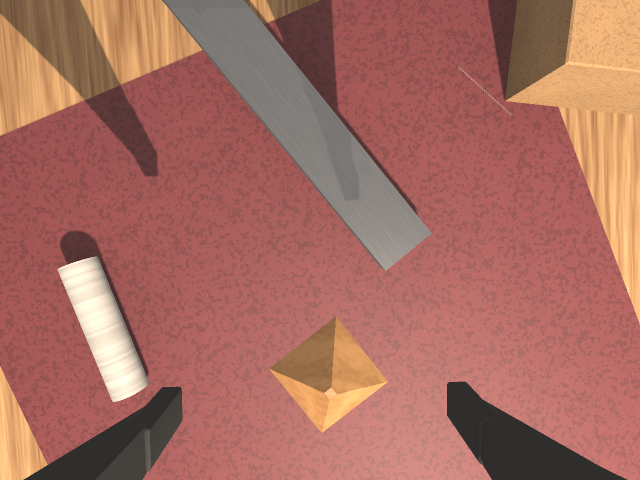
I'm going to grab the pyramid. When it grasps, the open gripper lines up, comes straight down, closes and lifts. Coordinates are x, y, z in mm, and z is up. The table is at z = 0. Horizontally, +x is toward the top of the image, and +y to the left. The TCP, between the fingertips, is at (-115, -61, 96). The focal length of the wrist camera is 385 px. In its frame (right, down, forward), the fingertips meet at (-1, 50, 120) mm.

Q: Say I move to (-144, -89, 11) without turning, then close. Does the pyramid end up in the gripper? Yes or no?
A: No

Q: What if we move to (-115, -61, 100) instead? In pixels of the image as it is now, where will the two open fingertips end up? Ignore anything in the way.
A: (178, 410) and (450, 405)

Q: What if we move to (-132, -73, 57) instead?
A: (246, 397) and (443, 393)
